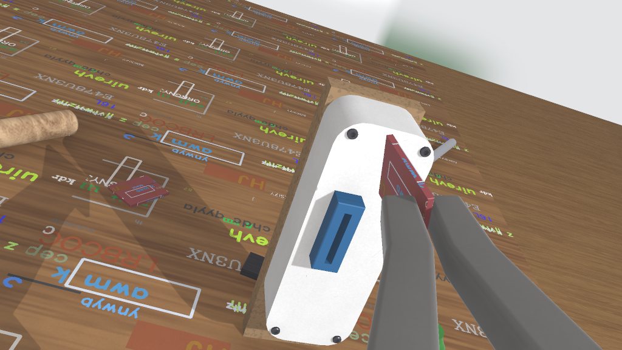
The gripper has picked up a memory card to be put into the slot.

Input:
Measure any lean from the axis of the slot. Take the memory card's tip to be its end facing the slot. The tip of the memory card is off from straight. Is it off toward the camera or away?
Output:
toward

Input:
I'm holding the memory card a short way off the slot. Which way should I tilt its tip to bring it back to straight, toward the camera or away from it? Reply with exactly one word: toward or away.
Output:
away

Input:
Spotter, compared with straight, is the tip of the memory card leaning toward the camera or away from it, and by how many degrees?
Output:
Toward the camera, 9°

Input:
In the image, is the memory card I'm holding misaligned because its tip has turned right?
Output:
No

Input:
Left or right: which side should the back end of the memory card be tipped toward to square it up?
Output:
Left

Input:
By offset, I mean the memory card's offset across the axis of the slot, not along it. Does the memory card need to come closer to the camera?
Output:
No.

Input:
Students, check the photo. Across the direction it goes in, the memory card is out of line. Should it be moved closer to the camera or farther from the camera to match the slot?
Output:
Farther

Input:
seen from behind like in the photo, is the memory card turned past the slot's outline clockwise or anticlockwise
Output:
anticlockwise

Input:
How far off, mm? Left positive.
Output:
-25 mm

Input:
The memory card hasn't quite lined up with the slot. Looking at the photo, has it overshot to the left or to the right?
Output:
It has overshot to the right.
